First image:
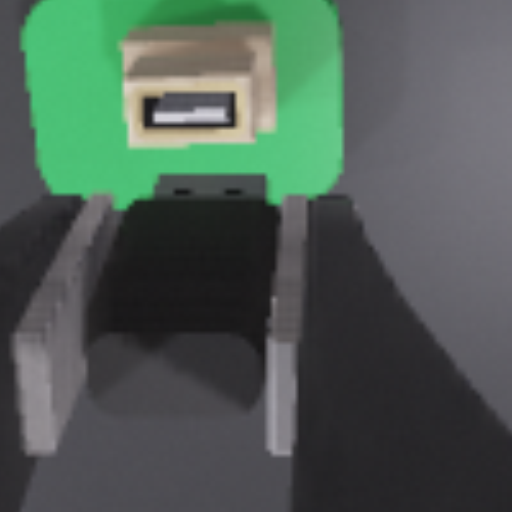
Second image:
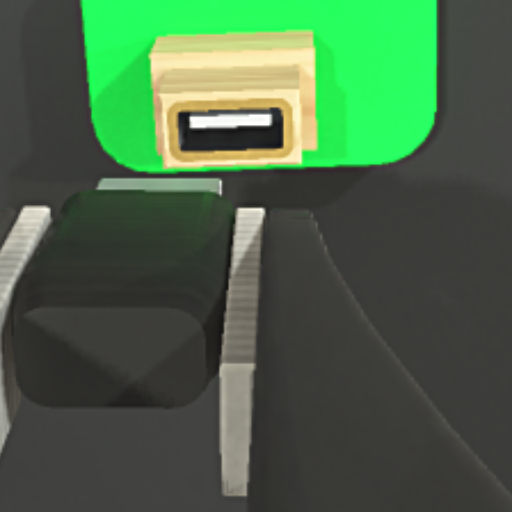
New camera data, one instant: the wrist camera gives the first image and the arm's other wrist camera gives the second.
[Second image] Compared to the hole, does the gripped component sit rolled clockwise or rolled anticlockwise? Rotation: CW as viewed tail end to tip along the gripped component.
clockwise

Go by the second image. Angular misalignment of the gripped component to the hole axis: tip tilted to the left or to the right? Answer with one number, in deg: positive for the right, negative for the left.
+1

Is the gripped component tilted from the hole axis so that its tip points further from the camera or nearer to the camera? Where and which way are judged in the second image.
further

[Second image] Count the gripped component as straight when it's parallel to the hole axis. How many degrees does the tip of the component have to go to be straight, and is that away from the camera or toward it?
2°, toward the camera
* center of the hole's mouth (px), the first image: (189, 111)
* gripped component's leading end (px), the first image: (213, 192)
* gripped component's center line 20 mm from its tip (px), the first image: (196, 269)
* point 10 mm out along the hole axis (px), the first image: (180, 132)
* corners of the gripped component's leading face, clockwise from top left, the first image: (157, 173), (267, 173), (268, 211), (159, 211)
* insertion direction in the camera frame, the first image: [0.02, -0.37, 0.93]
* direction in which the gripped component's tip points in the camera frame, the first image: [0.01, -0.41, 0.91]
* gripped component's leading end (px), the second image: (161, 199)
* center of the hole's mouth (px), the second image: (230, 130)
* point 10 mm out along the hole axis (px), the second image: (227, 154)
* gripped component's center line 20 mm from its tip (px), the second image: (140, 265)
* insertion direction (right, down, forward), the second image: [0.02, -0.37, 0.93]
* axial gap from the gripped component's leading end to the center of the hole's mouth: 29.3 mm
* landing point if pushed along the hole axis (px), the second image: (182, 120)
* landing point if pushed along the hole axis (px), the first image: (232, 120)

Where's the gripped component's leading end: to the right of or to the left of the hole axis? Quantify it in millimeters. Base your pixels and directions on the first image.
5.8 mm right

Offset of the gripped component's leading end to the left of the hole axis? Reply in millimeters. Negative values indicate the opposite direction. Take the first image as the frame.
-5.8
